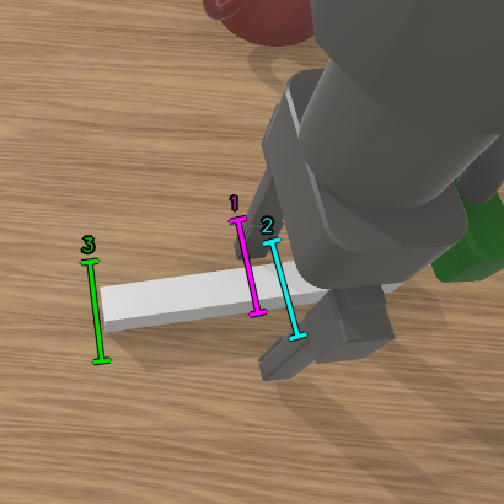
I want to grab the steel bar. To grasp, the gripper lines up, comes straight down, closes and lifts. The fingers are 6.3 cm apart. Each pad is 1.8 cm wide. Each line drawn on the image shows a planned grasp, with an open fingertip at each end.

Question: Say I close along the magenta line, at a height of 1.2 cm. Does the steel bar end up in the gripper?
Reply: Yes.
